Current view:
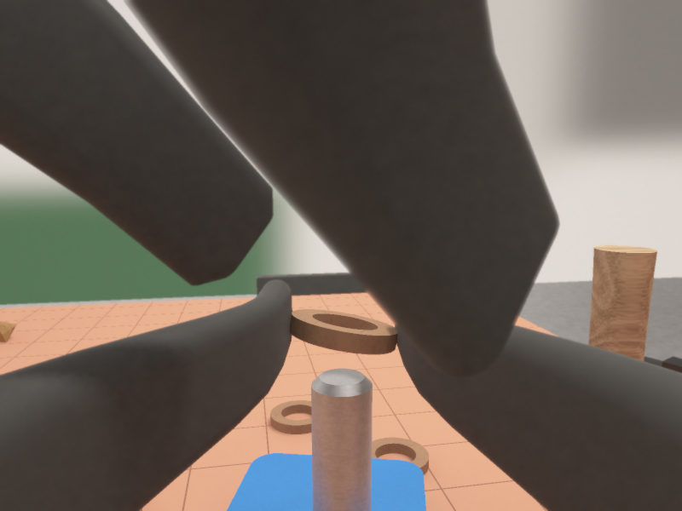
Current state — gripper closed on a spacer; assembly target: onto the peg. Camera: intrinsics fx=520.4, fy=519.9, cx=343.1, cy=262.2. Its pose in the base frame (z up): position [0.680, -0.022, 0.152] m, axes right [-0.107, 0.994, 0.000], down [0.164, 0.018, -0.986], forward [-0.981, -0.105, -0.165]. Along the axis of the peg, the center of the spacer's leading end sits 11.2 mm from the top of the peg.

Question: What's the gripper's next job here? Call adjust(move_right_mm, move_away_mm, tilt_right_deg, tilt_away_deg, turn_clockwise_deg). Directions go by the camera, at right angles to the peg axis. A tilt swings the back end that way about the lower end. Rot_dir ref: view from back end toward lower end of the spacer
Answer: adjust(-0.1, 4.8, -10, -6, 0)
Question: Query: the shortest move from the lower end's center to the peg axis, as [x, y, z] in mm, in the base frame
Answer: [-4.8, -0.6, 0.0]
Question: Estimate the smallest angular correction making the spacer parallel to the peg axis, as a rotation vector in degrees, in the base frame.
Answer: [9, 7, 0]
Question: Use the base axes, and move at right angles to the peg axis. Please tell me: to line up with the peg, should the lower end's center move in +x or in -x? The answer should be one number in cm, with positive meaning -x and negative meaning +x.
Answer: 0.48
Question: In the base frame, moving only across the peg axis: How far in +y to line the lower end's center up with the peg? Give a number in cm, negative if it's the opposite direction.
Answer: -0.06
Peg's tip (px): [341, 376]
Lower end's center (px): [342, 339]
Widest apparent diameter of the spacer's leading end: 108 px
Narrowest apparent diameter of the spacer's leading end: 22 px
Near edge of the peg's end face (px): [341, 385]
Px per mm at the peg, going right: 4.0
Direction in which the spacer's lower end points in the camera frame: [-0.17, 0.98, 0.06]
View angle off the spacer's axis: 78°
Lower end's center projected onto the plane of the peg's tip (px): [342, 384]
